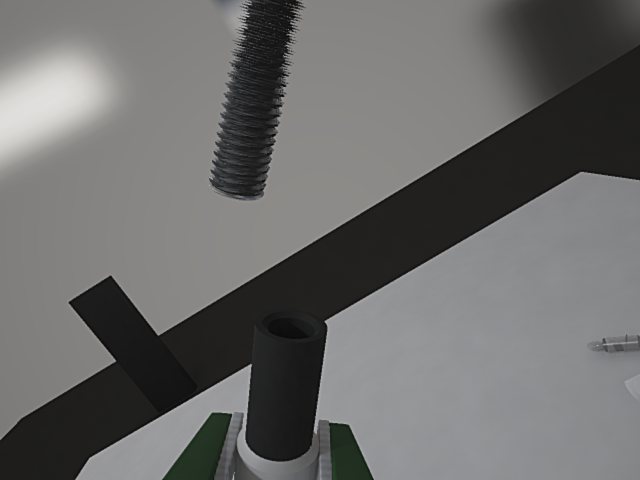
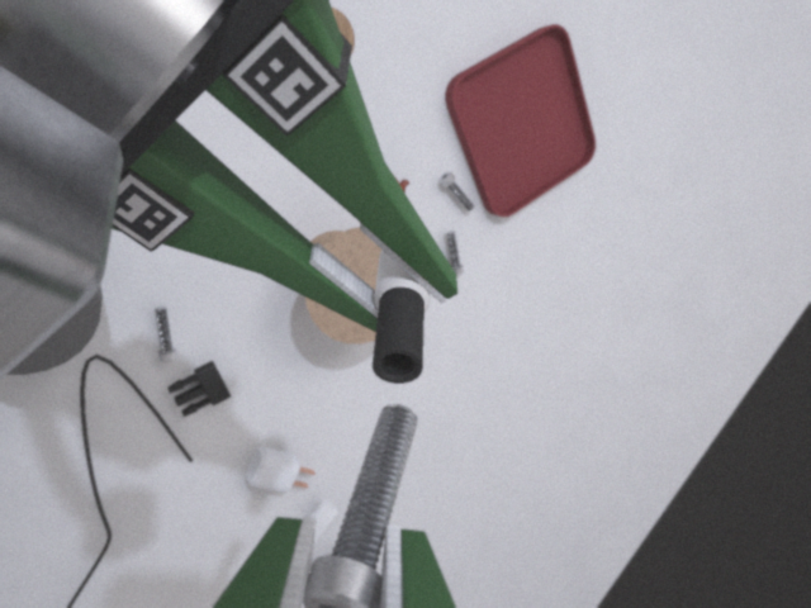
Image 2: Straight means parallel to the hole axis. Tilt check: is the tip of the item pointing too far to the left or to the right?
right
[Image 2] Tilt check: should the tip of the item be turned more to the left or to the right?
left
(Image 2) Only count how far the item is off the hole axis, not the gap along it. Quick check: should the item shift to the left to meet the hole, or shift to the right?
It should shift to the left.
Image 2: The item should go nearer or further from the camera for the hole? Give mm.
Further, 13 mm.
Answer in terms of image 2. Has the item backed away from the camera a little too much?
No
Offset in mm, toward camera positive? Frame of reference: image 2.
13 mm
